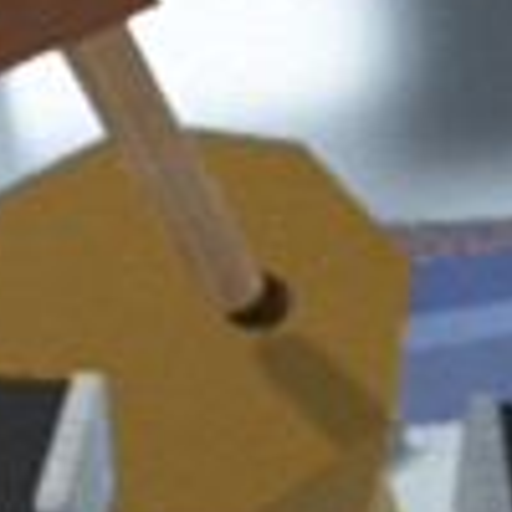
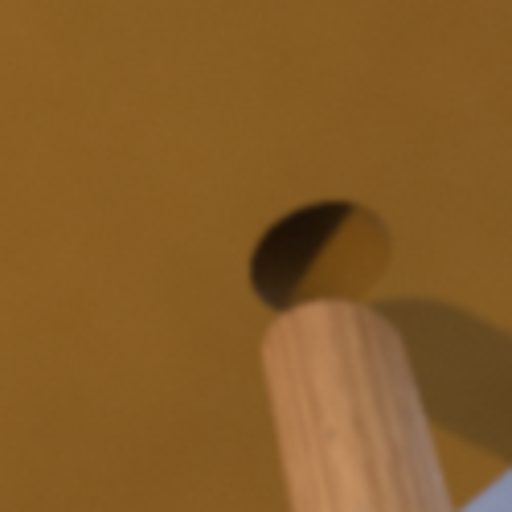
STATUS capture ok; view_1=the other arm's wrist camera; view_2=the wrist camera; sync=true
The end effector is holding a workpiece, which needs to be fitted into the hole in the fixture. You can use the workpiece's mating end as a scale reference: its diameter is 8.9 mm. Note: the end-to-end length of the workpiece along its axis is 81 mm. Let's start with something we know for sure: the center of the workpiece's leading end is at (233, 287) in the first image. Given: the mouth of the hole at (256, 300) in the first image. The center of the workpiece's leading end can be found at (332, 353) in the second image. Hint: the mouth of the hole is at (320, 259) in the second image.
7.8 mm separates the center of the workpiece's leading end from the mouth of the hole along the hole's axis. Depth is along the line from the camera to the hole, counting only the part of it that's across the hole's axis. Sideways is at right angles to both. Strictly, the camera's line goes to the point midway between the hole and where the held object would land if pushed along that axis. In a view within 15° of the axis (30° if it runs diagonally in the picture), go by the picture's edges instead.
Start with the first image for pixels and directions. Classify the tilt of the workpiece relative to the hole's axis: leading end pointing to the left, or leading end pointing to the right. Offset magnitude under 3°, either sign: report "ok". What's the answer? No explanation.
right
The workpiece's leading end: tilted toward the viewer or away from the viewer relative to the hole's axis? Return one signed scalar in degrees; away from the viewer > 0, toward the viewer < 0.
-7.2
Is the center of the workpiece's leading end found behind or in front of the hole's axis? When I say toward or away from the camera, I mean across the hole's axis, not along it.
in front
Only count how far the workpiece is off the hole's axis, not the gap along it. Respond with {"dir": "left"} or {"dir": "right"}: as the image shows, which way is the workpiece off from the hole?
{"dir": "left"}
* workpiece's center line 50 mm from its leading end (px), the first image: (81, 14)
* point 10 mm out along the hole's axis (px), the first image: (257, 263)
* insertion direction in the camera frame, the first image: [-0.12, 0.56, 0.82]
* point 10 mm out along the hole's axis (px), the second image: (391, 327)
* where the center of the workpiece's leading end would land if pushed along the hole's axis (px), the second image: (279, 299)
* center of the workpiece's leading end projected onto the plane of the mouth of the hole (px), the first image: (233, 316)
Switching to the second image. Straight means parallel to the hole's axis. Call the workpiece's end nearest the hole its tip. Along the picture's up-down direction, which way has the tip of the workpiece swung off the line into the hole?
Upward
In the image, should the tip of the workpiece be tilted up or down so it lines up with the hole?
down
